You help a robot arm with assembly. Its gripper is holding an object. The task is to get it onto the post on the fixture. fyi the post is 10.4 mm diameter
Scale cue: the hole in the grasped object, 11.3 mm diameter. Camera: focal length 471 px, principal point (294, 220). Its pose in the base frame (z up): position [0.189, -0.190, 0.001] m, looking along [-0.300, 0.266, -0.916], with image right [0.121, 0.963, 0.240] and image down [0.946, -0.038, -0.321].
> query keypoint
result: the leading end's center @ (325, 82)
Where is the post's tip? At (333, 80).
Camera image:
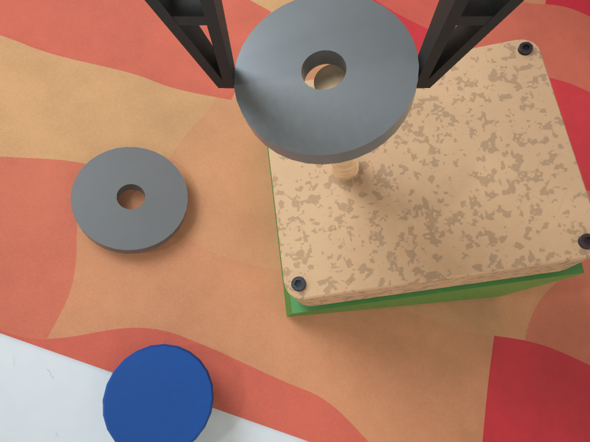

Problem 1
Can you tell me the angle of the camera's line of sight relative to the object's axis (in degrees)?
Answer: 33
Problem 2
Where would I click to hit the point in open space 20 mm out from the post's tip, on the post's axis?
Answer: (326, 30)
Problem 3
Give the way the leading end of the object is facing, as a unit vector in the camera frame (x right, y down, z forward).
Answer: [0.15, 0.27, 0.95]
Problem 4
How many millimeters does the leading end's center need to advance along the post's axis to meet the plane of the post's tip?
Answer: 1.6 mm
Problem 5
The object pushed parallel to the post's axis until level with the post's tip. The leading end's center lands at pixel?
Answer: (326, 86)
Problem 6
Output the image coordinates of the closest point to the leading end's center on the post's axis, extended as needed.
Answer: (333, 77)
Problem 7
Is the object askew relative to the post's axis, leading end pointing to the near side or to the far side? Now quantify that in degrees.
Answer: 1 deg to the far side
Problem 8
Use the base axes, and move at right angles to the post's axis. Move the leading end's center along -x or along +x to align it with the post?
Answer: -x
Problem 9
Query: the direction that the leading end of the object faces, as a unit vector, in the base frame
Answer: [-0.01, 0.38, -0.92]
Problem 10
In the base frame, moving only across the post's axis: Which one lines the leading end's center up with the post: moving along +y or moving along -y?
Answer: +y
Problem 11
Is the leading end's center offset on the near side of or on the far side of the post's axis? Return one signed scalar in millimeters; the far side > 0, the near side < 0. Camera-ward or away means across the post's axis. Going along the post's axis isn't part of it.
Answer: -1.2
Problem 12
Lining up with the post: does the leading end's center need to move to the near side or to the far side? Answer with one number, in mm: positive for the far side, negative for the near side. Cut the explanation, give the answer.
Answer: +1.2
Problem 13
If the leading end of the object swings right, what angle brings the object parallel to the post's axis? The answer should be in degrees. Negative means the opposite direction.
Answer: 0
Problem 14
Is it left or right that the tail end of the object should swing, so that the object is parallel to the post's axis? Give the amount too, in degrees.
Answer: 0 deg
